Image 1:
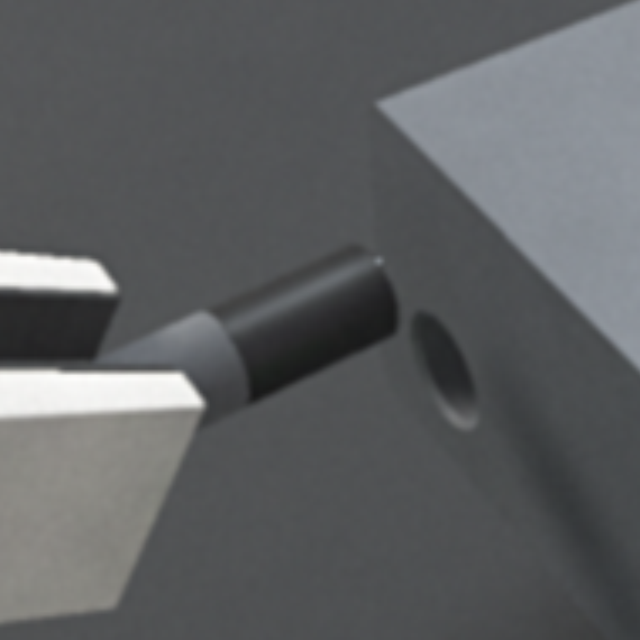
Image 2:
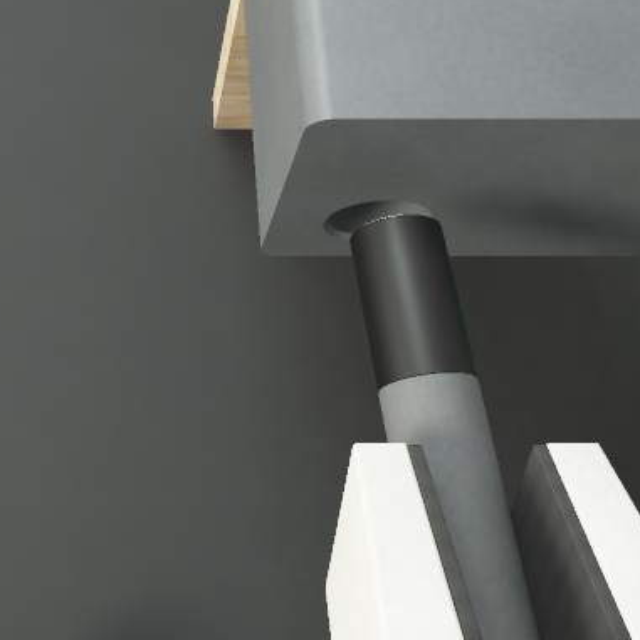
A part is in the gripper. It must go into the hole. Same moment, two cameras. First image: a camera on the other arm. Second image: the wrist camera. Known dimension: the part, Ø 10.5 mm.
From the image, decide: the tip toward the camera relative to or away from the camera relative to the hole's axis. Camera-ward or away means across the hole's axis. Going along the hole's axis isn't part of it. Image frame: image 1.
toward

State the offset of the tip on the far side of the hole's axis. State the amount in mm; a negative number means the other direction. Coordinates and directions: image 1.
-8.8

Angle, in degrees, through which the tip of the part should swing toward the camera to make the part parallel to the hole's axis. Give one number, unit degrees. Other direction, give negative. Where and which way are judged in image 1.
3.7

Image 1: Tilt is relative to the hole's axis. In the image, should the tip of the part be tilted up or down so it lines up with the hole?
down
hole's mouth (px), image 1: (443, 370)
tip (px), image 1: (373, 289)
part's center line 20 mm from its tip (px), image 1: (205, 368)
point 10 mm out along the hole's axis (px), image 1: (363, 407)
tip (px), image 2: (394, 231)
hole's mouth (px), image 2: (376, 221)
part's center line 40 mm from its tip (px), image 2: (475, 608)
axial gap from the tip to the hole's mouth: 6.9 mm
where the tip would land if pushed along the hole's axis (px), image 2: (387, 177)
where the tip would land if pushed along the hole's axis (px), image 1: (430, 264)

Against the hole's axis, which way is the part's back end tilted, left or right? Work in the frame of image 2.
right

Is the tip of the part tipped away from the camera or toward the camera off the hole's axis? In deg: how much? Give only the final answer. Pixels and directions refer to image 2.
away, 0.5°
